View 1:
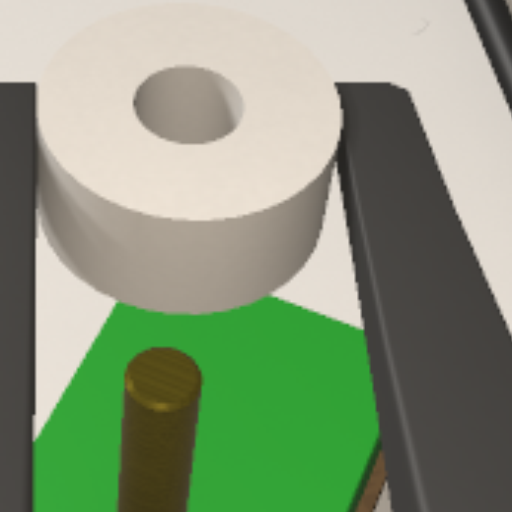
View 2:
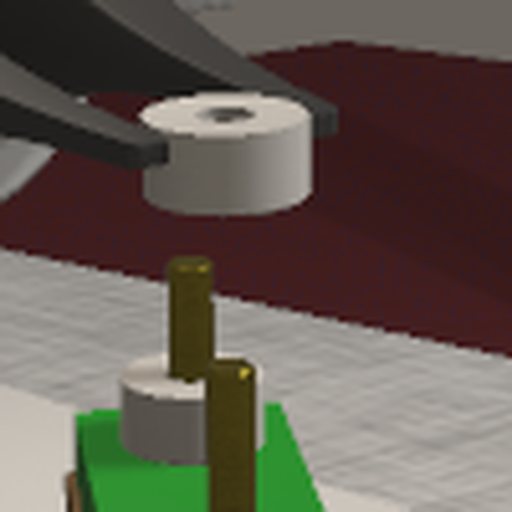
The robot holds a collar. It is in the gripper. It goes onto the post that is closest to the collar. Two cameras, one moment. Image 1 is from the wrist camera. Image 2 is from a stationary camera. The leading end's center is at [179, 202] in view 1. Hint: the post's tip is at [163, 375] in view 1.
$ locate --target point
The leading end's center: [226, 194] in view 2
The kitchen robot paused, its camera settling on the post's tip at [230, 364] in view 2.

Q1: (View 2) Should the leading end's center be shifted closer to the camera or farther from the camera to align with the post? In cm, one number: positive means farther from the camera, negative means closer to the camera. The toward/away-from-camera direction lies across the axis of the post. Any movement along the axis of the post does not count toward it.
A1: -0.04
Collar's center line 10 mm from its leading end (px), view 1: [187, 118]
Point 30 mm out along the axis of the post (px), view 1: [182, 161]
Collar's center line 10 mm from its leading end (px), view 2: [225, 125]
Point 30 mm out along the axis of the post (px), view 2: [228, 164]
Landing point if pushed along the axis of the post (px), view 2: [228, 363]
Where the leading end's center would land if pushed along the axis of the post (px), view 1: [164, 379]
